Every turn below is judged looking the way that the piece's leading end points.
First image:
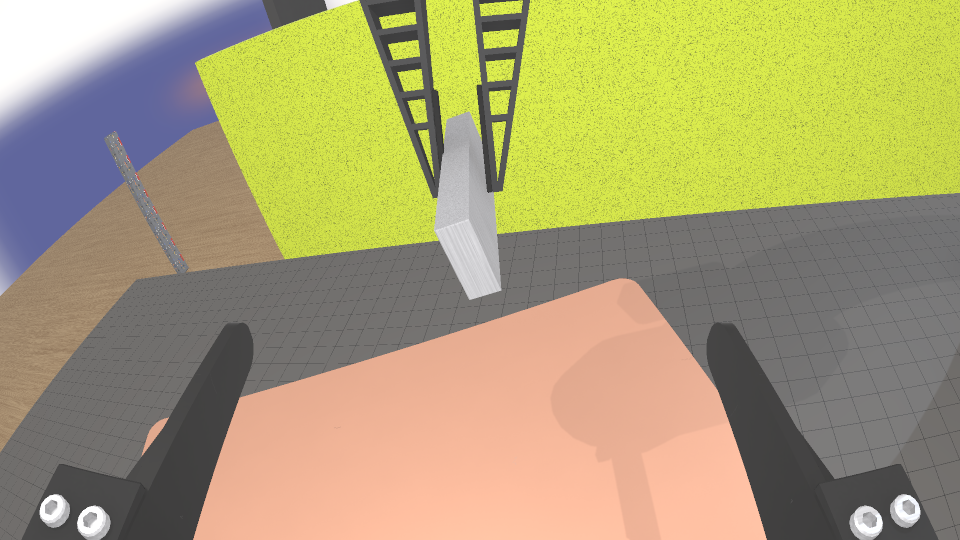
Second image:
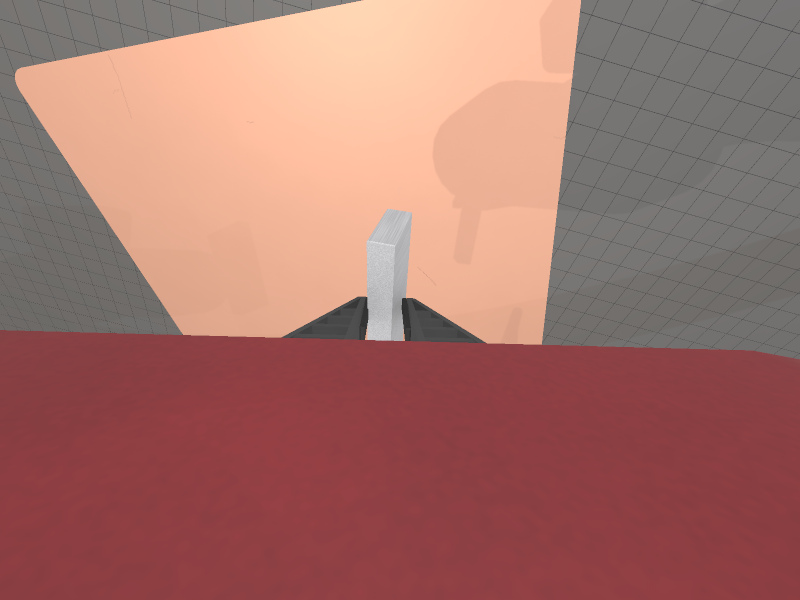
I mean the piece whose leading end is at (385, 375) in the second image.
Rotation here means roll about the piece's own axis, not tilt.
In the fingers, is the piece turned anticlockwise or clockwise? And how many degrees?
14.8° clockwise
